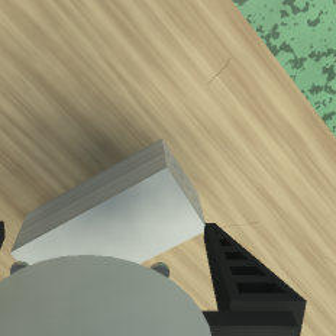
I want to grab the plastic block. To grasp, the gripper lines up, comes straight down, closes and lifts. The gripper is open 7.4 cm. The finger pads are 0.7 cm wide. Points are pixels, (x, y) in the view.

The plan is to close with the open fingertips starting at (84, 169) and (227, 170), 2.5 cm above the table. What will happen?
It slips out as the fingers close.
